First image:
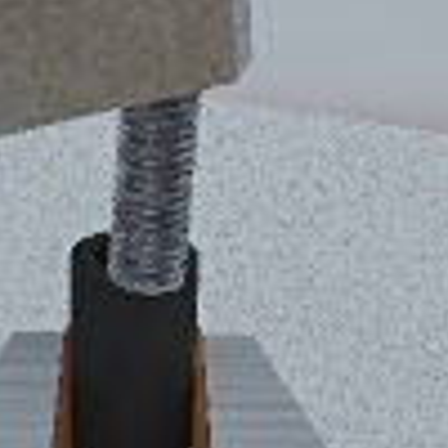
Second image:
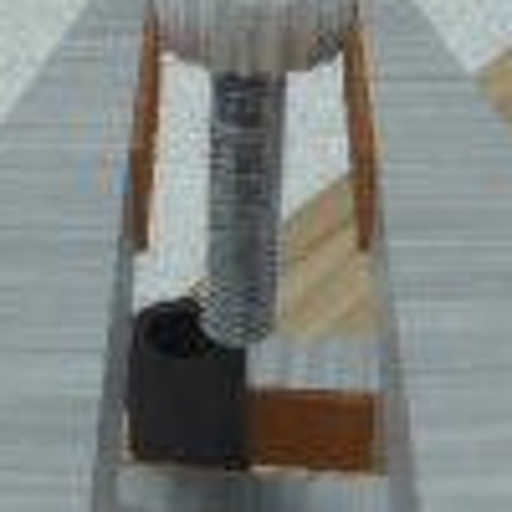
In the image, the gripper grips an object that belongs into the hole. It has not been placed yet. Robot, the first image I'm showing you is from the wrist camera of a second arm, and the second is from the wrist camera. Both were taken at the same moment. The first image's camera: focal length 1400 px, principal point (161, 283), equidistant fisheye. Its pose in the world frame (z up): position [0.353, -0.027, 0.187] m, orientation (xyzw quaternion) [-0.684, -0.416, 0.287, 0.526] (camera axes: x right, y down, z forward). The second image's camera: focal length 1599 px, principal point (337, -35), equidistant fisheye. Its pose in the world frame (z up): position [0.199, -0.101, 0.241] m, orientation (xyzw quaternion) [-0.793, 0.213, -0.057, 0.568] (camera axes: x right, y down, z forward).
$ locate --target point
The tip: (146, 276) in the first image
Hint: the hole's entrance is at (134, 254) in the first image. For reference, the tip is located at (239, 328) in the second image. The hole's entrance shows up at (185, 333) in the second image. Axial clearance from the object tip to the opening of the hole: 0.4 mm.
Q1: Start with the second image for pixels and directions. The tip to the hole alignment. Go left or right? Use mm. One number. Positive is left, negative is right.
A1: 5.8
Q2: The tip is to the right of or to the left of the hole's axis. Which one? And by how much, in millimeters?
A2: Right, 5.8 mm
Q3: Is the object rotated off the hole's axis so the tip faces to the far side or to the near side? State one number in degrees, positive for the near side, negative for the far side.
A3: 2.5
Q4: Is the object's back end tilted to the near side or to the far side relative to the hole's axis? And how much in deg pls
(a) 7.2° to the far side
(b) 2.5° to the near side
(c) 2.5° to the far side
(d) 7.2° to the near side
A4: c
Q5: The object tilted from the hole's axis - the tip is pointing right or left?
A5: Left
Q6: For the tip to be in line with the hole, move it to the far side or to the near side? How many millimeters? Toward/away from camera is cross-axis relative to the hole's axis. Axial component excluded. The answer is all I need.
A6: Near side, 0.3 mm
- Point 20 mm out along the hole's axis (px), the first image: (138, 72)
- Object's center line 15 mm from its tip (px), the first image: (157, 138)
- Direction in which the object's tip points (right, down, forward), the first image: [-0.08, 0.88, 0.47]
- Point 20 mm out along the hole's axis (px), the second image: (180, 172)
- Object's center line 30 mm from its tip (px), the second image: (249, 73)
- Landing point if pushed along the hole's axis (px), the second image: (239, 330)
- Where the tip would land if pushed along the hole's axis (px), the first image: (146, 279)
